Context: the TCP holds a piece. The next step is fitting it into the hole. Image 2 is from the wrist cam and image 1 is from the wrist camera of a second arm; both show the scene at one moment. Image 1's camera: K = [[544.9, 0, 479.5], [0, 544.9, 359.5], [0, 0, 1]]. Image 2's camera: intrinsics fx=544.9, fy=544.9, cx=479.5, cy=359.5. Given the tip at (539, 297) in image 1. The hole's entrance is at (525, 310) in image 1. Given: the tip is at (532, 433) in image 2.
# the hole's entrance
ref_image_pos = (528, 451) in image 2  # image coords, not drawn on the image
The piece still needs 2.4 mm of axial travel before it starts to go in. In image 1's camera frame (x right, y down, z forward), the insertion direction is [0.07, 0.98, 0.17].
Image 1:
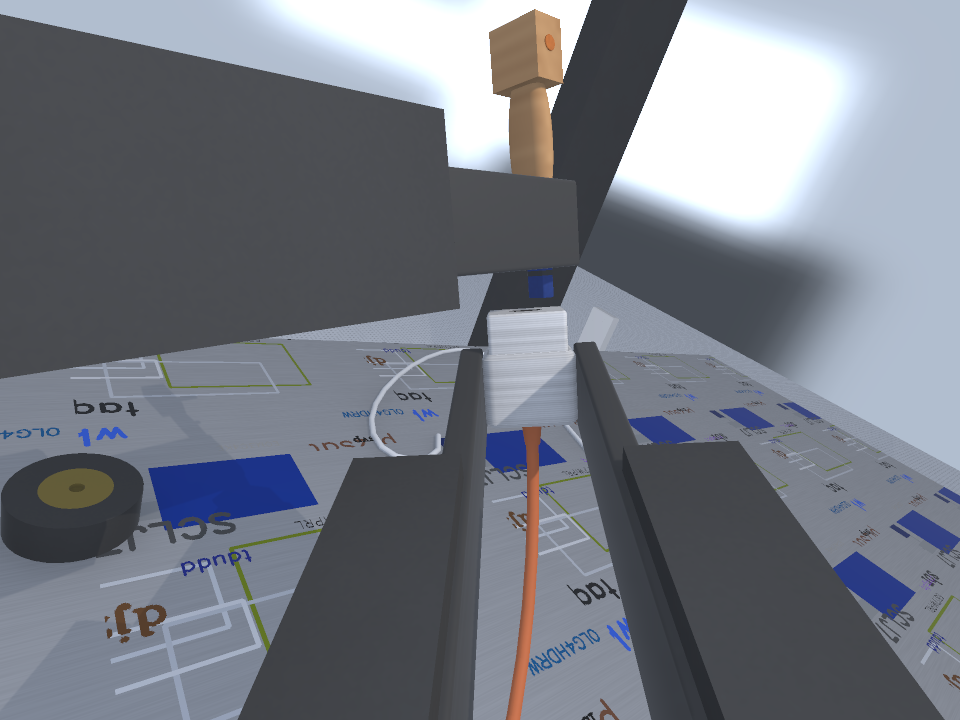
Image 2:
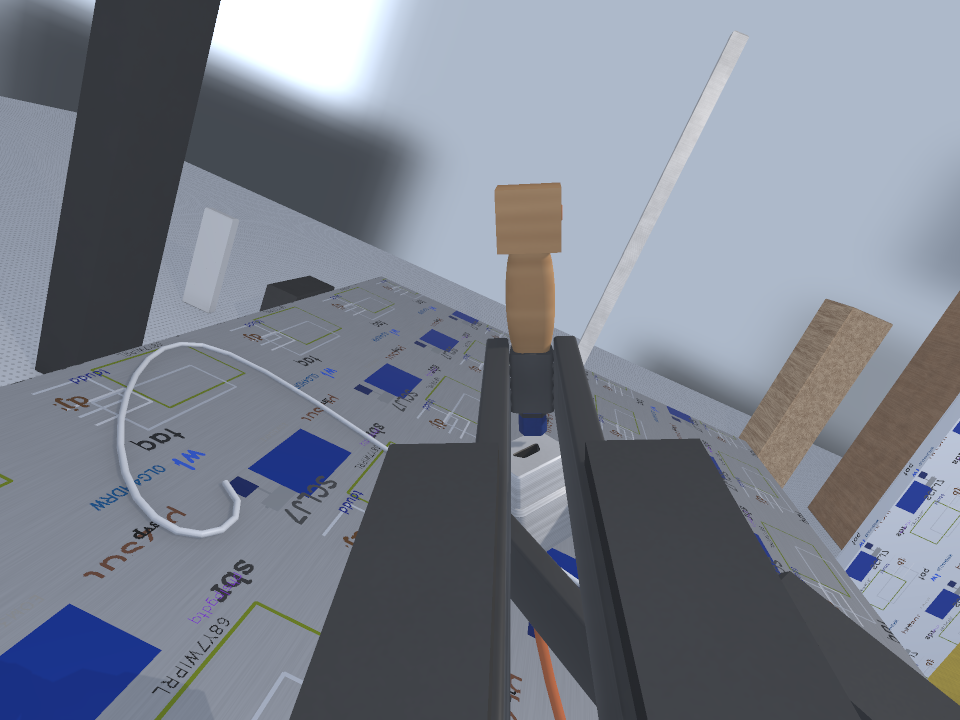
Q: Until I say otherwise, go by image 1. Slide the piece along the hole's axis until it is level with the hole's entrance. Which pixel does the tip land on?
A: (539, 308)
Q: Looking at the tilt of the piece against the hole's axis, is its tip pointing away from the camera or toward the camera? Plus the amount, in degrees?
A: 0.2° toward
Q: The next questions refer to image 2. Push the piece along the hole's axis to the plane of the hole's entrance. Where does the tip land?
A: (532, 442)
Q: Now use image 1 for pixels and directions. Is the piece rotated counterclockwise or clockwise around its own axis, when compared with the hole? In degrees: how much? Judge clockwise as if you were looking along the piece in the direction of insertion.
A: 42.3° clockwise
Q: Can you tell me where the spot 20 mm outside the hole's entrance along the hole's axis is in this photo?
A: (520, 215)
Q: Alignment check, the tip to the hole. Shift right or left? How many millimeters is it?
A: 3.1 mm left
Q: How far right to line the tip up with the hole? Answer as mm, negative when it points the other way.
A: -3.1
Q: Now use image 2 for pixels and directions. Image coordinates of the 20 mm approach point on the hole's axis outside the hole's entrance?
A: (527, 371)
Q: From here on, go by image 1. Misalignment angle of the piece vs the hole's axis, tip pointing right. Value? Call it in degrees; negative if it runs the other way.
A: 0.5
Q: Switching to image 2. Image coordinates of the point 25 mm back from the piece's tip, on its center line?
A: (530, 332)
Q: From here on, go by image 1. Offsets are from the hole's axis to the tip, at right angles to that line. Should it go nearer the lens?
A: Yes
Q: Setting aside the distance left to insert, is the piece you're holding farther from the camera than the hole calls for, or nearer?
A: Farther
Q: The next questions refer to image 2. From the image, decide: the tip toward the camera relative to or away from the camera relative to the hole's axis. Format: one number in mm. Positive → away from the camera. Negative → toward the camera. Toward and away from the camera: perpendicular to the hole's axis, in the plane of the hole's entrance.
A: 3.6
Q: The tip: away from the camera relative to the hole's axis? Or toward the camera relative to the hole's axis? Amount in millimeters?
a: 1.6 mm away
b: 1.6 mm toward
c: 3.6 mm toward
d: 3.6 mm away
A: d
